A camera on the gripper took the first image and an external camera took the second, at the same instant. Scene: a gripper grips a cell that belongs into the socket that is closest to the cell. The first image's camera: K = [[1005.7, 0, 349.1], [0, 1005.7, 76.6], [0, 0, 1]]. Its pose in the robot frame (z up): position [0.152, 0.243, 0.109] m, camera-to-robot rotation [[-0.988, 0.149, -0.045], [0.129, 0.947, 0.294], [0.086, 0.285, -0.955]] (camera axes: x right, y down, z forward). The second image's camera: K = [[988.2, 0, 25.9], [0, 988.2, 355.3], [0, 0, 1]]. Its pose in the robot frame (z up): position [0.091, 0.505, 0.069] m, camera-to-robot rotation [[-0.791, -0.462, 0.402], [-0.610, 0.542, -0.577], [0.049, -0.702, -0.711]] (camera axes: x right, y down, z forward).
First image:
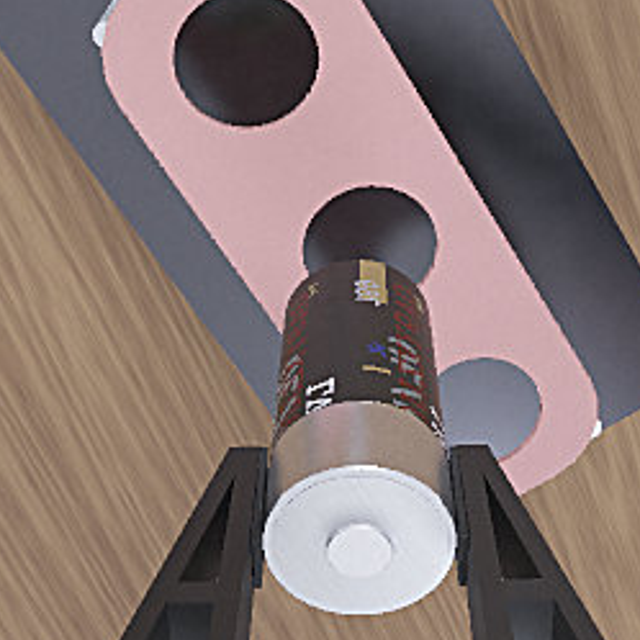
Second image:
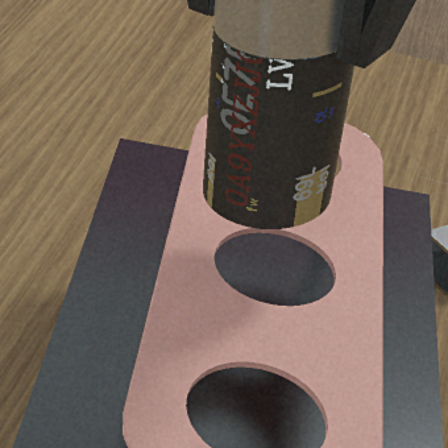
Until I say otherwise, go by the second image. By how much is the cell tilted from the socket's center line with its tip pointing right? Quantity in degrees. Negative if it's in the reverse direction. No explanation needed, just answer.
7

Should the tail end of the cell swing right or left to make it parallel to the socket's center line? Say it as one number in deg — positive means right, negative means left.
7
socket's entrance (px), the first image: (370, 248)
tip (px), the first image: (357, 321)
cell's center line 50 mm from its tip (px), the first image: (359, 545)
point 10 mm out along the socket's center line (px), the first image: (376, 272)
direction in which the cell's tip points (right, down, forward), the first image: [0.00, -0.37, 0.93]
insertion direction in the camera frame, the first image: [-0.09, -0.29, 0.95]
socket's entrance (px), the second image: (274, 265)
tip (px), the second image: (266, 191)
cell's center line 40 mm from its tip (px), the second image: (288, 8)
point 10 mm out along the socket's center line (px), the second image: (285, 229)
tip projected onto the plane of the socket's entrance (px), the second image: (246, 264)
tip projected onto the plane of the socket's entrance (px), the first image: (347, 270)

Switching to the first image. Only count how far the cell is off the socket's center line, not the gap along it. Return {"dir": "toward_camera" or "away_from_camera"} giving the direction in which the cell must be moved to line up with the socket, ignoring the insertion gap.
{"dir": "toward_camera"}

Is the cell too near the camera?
No
